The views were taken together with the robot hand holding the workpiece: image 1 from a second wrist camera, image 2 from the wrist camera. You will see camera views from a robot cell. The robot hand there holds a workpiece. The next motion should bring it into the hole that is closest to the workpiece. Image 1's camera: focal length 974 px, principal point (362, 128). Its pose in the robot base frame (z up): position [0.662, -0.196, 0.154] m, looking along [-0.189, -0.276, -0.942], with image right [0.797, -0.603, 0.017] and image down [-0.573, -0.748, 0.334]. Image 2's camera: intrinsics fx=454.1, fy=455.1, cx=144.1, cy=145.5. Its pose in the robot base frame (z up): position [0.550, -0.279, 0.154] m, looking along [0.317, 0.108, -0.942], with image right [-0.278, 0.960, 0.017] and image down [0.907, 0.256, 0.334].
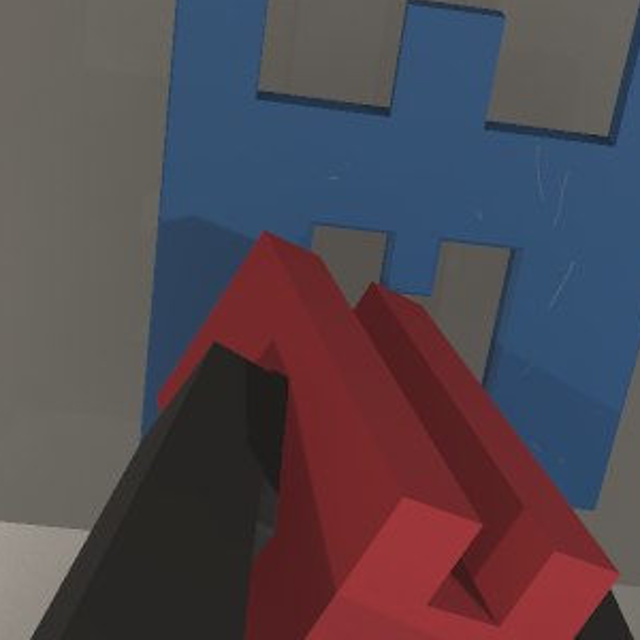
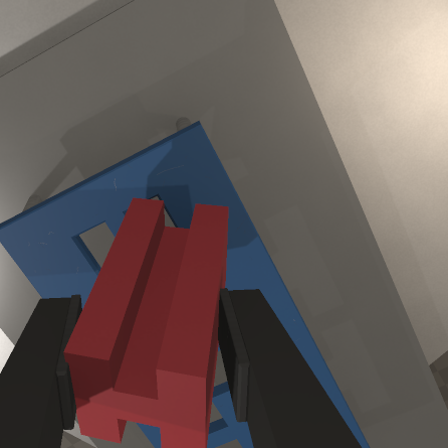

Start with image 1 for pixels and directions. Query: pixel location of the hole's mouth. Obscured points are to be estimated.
(400, 329)
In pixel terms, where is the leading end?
(293, 349)
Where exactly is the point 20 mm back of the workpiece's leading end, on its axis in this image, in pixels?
(337, 442)
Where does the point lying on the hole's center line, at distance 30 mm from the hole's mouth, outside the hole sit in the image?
(414, 472)
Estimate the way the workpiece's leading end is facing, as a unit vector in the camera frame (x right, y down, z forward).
[-0.31, -0.34, 0.89]
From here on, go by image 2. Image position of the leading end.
(180, 240)
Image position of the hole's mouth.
(138, 253)
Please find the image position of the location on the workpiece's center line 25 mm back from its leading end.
(163, 308)
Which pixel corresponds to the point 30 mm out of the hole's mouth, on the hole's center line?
(138, 323)
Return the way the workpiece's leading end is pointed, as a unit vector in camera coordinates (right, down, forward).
[0.23, -0.47, 0.85]
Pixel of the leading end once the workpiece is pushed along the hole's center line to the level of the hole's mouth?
(178, 229)
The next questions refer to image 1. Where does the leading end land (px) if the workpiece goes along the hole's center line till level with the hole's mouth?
(295, 326)
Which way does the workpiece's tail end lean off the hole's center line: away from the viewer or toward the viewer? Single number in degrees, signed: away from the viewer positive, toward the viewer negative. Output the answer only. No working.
+1
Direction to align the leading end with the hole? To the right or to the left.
right
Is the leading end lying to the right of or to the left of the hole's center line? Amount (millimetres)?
15 mm left
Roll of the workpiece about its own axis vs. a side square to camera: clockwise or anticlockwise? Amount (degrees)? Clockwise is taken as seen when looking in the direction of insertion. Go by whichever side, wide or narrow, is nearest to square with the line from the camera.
36° anticlockwise
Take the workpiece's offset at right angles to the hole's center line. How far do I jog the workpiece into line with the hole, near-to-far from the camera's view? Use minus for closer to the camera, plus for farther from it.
+1 mm
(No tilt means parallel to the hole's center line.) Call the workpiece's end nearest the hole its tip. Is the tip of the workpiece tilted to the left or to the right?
The tip is tilted to the left.
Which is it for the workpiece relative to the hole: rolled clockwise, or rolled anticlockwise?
clockwise
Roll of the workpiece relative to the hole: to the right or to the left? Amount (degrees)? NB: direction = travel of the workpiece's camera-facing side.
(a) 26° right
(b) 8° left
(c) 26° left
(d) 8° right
a
